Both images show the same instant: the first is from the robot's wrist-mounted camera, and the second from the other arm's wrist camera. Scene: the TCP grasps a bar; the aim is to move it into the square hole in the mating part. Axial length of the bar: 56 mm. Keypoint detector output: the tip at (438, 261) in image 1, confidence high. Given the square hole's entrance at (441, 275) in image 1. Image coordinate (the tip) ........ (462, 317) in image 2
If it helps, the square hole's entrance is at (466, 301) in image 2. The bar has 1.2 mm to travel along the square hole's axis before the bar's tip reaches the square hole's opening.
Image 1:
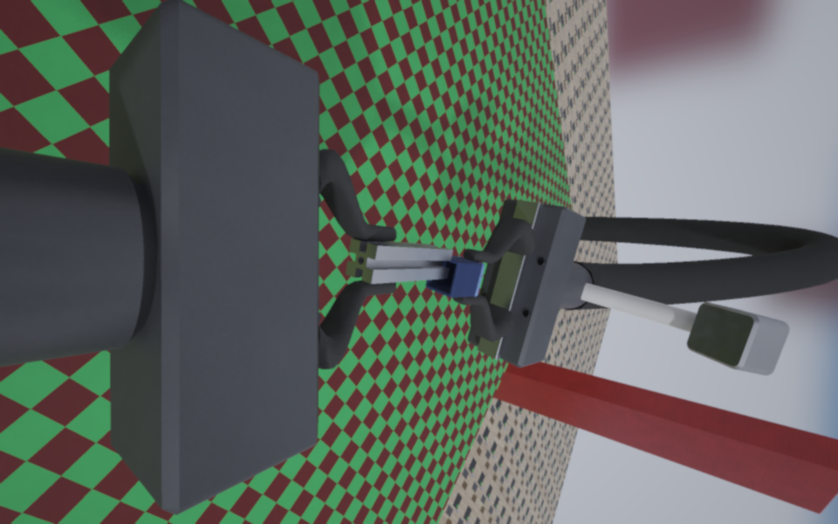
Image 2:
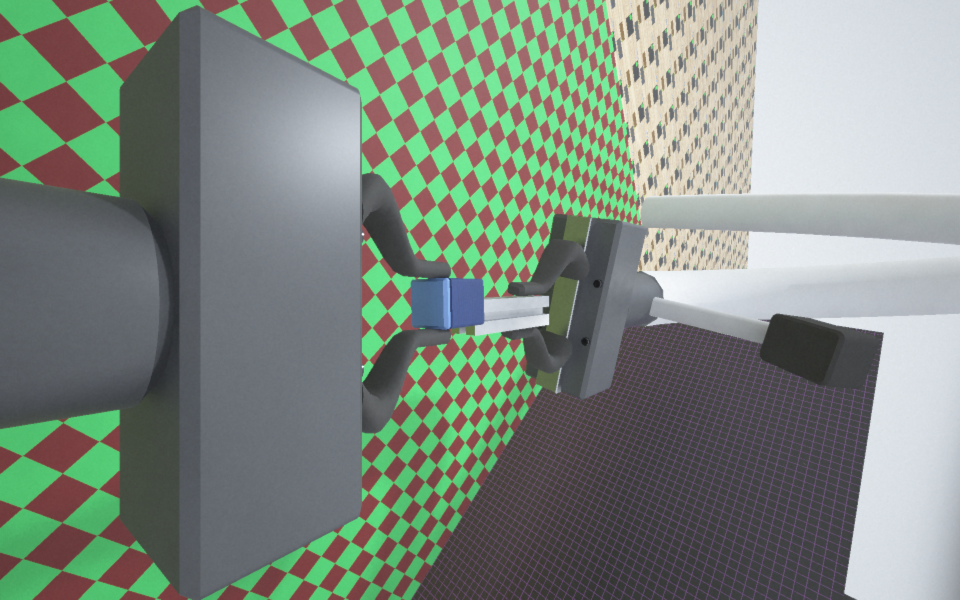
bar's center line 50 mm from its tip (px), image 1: (371, 260)
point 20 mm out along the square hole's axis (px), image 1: (414, 274)
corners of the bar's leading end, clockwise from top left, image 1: (429, 244), (453, 249), (447, 278), (423, 271)
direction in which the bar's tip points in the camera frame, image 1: [0.62, -0.01, 0.79]
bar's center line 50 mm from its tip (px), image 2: (530, 310)
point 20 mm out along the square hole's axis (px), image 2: (492, 300)
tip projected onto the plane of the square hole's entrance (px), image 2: (460, 317)
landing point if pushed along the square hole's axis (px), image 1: (439, 261)
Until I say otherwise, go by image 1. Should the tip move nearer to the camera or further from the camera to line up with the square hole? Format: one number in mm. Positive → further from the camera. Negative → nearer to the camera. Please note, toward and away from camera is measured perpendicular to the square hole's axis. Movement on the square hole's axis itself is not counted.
-1.7
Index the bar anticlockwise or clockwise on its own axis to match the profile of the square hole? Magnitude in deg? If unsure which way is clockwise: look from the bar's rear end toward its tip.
clockwise, 1°
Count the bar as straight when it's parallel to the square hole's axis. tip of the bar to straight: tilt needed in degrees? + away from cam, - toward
-7°
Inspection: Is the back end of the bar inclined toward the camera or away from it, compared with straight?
The back end is inclined 7° toward the camera.
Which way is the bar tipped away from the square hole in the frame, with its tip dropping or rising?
rising
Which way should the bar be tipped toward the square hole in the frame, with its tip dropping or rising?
dropping
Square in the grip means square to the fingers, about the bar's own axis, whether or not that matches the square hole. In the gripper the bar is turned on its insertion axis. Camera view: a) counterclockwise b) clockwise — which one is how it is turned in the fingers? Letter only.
b
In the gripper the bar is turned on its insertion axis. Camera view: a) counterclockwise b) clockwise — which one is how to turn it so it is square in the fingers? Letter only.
a
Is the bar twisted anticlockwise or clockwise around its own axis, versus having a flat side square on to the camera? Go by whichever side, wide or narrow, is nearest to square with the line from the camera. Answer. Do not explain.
clockwise
